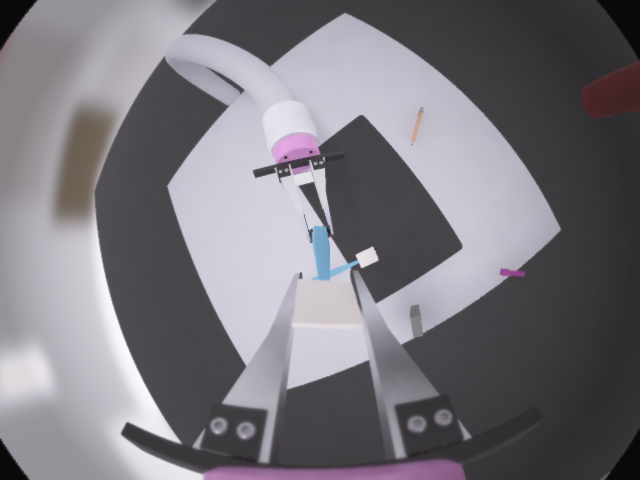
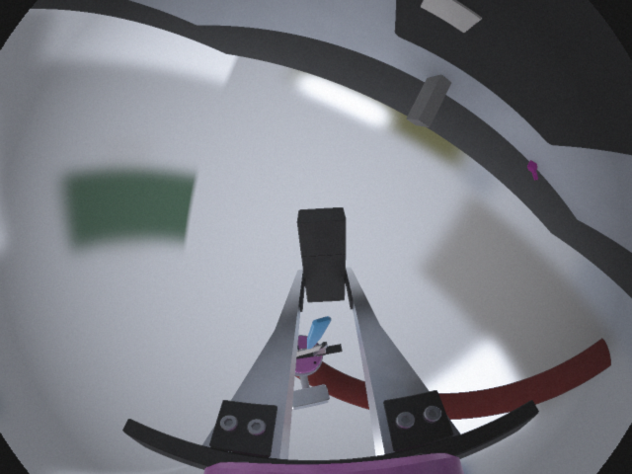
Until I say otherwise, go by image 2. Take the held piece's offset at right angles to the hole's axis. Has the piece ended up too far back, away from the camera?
No
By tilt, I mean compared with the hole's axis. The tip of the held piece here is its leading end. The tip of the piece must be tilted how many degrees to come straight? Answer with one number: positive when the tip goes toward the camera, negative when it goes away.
-20°
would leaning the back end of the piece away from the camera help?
no
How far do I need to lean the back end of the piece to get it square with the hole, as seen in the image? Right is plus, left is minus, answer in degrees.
9°
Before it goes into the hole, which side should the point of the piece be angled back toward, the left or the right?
It should be angled back toward the left.
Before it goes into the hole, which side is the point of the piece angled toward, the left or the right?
It's angled toward the right.
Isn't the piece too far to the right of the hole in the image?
No
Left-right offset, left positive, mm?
3.0 mm
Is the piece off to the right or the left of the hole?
It's off to the left.
